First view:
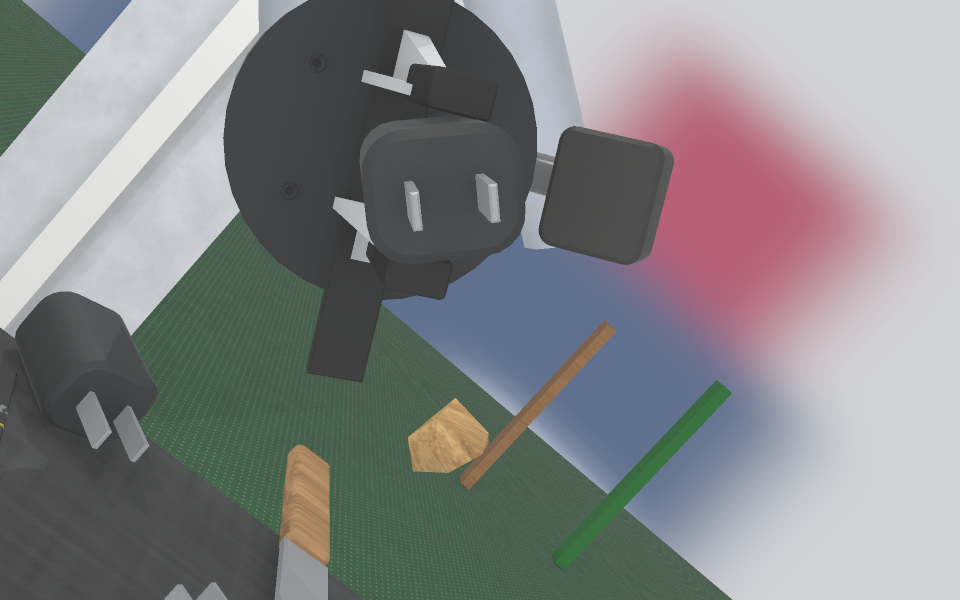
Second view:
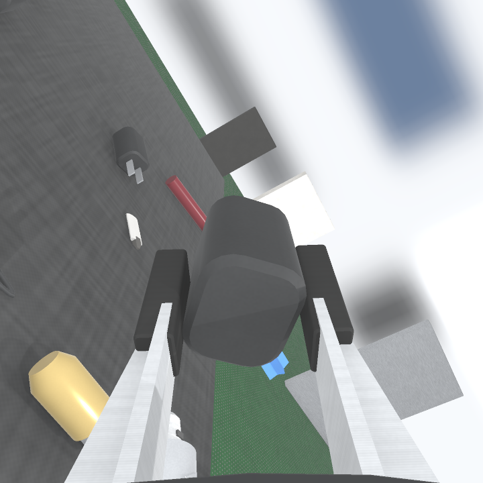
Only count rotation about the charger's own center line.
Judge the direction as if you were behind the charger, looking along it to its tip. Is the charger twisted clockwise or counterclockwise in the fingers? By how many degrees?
clockwise, 19.5°
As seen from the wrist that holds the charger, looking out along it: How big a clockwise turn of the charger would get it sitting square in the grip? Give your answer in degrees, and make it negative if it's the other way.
-19.5
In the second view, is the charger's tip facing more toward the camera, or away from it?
away
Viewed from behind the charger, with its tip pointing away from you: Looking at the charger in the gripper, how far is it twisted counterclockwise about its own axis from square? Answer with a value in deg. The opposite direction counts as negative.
-19.5
